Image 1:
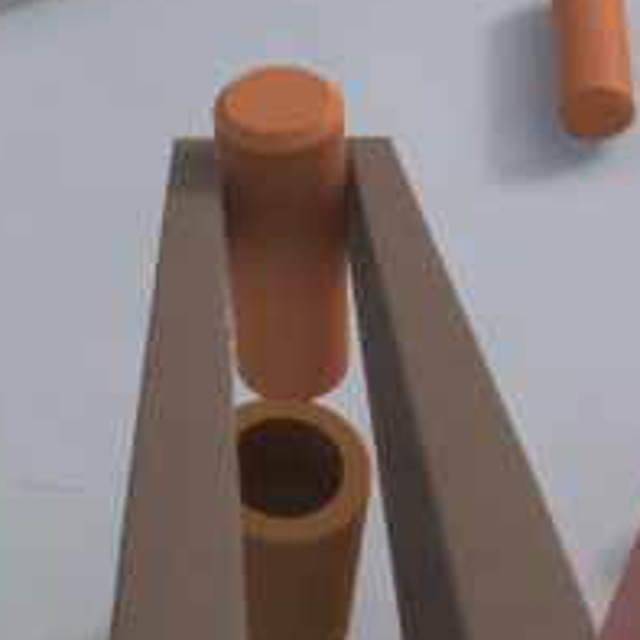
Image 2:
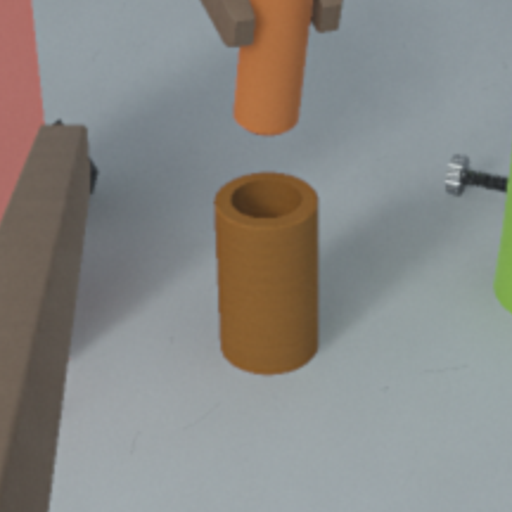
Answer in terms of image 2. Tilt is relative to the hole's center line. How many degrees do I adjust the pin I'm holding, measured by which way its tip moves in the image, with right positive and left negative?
6°
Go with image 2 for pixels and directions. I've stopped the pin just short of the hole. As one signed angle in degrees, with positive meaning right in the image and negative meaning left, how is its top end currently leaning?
6°
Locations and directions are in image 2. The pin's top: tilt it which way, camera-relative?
Away from the camera.
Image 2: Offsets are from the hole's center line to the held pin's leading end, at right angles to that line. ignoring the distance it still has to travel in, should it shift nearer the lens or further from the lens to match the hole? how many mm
further from the lens, 1.1 mm
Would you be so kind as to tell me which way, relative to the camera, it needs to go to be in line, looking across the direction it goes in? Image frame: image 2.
Away from the camera
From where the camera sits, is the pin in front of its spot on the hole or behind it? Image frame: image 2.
in front
